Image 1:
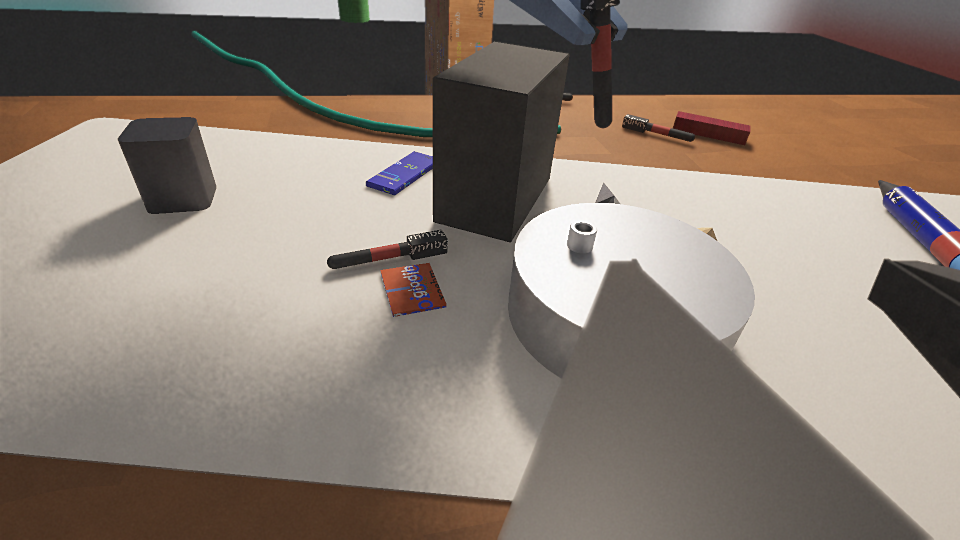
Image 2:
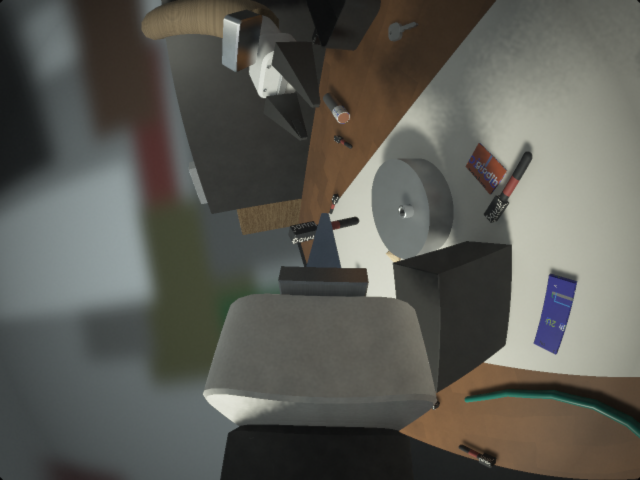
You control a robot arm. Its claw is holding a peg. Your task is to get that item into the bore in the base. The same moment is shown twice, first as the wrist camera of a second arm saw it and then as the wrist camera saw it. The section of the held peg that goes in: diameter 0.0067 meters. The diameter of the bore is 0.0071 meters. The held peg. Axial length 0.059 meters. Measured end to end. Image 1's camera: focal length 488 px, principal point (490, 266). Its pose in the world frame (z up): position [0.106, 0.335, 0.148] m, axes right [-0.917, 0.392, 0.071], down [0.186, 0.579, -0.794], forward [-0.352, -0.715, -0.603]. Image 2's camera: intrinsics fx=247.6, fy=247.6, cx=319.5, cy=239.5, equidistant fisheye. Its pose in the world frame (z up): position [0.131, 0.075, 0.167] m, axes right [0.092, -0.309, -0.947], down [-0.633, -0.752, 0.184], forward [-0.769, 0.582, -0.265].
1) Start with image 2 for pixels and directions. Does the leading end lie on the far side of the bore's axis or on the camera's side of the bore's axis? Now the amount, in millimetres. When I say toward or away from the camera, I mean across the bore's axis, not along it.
camera's side, 0.8 mm

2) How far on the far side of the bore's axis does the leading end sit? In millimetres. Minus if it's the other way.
-0.8

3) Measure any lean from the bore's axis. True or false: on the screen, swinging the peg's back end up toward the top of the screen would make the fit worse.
False

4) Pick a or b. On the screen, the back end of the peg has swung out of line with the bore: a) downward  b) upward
a

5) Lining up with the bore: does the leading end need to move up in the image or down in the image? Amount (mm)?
up, 0.5 mm

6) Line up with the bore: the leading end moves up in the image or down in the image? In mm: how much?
up, 0.5 mm

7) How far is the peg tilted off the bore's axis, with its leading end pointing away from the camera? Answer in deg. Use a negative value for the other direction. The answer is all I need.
14
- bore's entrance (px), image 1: (583, 227)
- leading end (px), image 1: (603, 127)
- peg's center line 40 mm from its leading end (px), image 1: (599, 7)
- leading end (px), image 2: (358, 220)
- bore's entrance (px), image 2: (401, 212)
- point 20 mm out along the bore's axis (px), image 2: (382, 215)
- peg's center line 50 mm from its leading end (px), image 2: (303, 232)
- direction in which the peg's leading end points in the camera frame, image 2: [0.85, -0.21, 0.49]
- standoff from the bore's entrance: 43.4 mm
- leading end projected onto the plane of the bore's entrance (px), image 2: (402, 212)
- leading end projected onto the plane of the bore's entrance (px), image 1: (582, 226)

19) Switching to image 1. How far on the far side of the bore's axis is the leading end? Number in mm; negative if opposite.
0.6
